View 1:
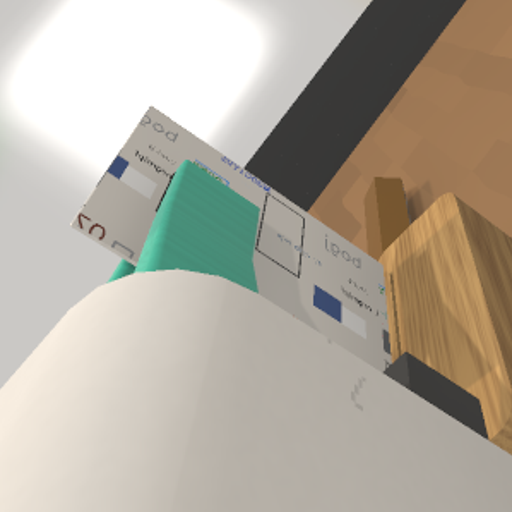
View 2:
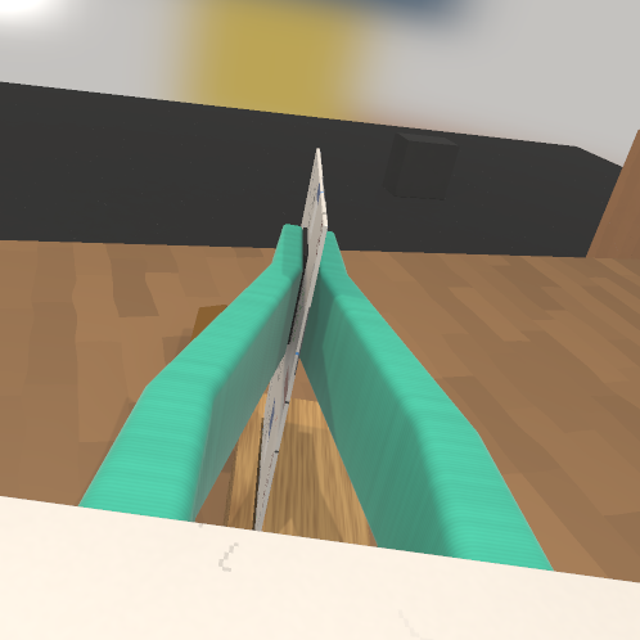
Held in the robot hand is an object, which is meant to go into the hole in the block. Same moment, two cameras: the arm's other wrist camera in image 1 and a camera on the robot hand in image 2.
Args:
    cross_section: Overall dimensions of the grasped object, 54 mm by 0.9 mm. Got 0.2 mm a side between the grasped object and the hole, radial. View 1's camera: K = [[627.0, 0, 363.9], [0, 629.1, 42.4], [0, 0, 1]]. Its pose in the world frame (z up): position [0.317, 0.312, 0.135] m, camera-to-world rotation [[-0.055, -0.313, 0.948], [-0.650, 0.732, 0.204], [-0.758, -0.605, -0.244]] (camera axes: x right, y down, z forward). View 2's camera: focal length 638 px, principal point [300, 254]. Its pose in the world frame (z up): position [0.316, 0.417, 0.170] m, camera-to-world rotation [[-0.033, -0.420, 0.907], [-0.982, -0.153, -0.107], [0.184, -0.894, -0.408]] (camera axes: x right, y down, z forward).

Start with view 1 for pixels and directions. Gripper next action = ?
It's lined up and straight, so guide it straight in.
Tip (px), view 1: [388, 333]
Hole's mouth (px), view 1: [398, 340]
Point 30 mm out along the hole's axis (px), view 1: [312, 284]
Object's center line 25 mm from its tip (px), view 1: [316, 286]
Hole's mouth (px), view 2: [258, 480]
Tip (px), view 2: [261, 470]
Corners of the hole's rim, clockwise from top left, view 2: [261, 419], [265, 420], [254, 559], [249, 558]
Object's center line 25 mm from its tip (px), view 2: [276, 398]
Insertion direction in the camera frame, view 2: [-0.18, 0.89, 0.41]
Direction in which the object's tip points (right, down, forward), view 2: [-0.18, 0.89, 0.41]
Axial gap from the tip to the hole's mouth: 3.8 mm
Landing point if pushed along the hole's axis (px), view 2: [259, 480]
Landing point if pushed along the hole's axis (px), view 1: [398, 340]
